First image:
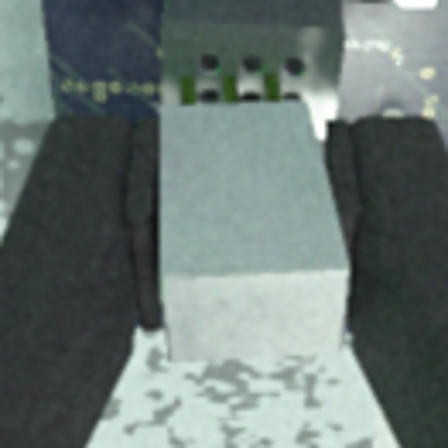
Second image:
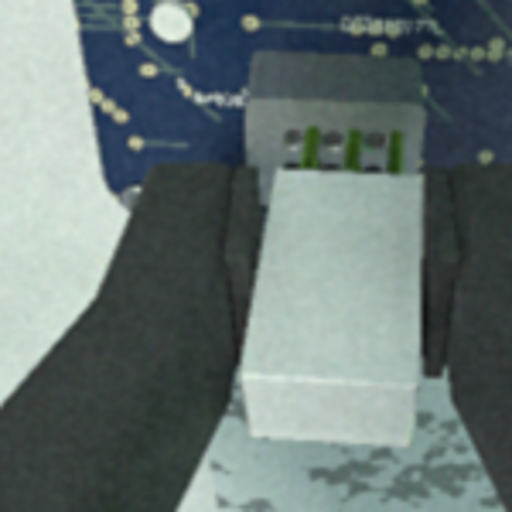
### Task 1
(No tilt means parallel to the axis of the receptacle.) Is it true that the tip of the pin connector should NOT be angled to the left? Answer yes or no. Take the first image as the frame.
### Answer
yes
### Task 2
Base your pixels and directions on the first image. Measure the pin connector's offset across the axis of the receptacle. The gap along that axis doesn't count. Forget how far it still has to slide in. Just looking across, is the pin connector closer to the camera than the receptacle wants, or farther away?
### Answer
farther away
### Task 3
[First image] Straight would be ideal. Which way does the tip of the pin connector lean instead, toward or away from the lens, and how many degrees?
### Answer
Away from the lens, 5°
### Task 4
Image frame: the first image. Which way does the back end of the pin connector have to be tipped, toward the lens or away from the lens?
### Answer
Away from the lens
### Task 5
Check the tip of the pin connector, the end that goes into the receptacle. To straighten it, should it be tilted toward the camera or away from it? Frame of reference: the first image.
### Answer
Toward the camera
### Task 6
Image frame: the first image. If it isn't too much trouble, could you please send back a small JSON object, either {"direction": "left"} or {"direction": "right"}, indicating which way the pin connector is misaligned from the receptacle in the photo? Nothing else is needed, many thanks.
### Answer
{"direction": "left"}
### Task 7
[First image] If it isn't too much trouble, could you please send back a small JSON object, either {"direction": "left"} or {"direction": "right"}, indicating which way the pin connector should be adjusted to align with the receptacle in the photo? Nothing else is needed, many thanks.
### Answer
{"direction": "right"}
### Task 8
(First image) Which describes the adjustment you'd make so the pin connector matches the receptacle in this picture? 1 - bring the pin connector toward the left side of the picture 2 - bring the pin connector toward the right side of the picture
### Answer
2
